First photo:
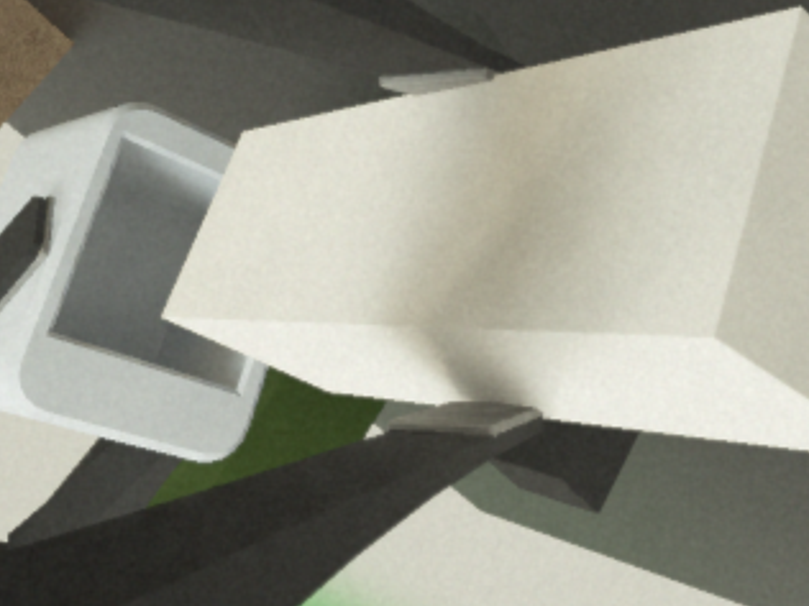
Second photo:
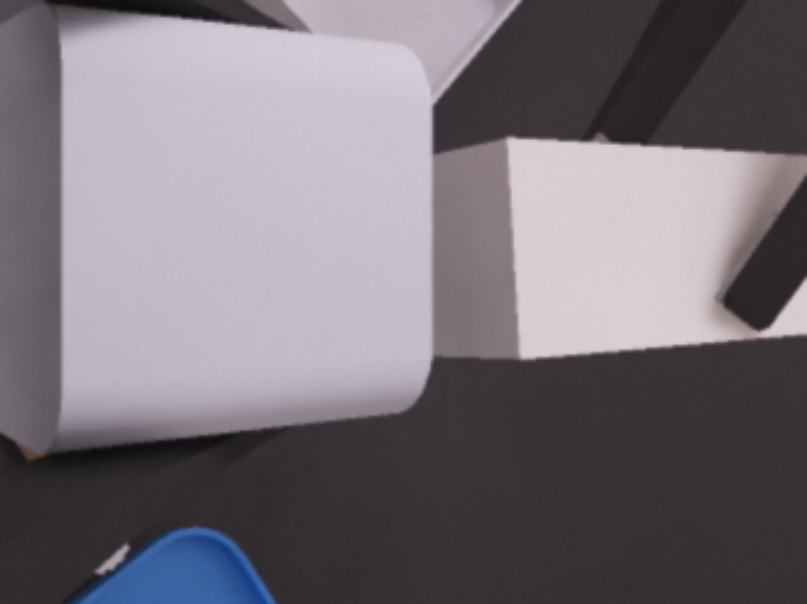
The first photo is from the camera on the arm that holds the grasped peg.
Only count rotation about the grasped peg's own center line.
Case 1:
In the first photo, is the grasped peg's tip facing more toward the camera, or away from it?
Away
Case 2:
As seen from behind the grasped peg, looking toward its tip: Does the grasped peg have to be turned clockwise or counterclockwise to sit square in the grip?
Counterclockwise
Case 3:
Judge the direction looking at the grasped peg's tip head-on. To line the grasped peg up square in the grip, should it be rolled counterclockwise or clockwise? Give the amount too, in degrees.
26 deg clockwise
